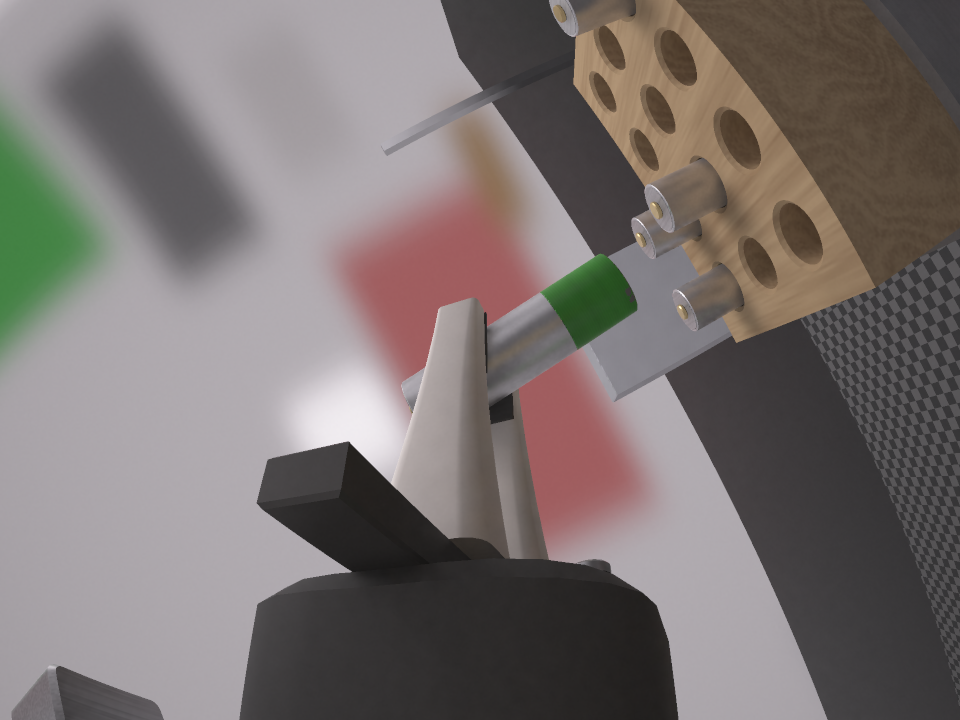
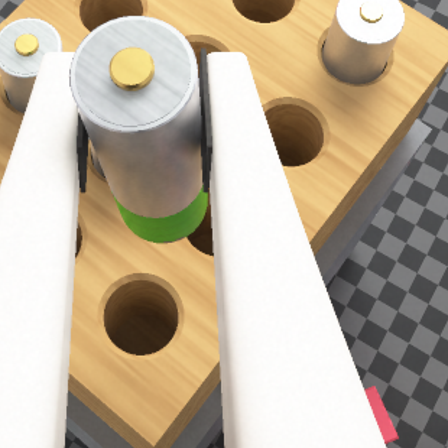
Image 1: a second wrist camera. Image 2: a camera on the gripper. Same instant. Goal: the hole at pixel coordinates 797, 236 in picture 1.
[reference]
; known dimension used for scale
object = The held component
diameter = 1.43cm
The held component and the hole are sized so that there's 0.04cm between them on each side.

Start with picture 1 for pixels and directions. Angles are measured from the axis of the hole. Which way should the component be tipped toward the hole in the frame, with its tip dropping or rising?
dropping
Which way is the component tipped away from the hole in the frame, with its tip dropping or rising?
rising
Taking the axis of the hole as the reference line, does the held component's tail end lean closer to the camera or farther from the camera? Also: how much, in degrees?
0 degrees
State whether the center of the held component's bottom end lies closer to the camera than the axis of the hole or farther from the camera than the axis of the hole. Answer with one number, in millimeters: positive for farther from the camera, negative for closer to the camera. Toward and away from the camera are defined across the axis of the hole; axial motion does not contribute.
3.3
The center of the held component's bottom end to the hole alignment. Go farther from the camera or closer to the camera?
Closer
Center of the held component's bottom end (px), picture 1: [619, 281]
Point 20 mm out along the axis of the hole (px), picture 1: [729, 274]
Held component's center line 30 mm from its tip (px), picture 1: [499, 359]
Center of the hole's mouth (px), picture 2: [140, 315]
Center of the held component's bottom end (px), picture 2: [163, 200]
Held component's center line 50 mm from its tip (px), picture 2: [132, 71]
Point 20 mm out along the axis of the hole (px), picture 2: [138, 290]
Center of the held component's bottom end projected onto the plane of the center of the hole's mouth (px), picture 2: [163, 270]
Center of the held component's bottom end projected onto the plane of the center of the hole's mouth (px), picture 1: [770, 201]
